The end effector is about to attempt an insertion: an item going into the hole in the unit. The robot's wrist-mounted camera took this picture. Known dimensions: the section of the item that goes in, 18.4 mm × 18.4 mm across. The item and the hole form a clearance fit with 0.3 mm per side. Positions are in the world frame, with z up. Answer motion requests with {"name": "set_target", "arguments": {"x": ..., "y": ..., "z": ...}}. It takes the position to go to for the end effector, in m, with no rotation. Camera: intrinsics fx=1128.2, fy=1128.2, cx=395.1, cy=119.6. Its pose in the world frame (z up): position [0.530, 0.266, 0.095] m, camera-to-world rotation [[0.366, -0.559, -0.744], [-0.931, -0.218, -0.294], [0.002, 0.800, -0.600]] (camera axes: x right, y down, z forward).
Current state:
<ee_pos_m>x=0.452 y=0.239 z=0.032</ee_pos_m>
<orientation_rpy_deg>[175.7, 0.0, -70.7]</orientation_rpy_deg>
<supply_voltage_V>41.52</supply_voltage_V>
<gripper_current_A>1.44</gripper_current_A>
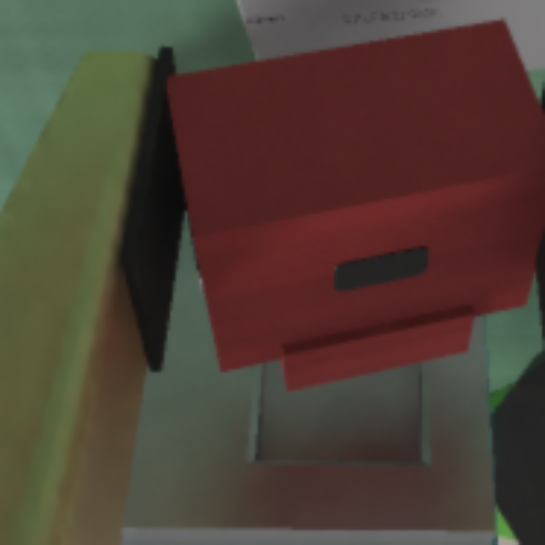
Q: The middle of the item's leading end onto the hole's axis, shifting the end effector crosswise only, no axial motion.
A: {"name": "set_target", "arguments": {"x": 0.451, "y": 0.241, "z": 0.032}}
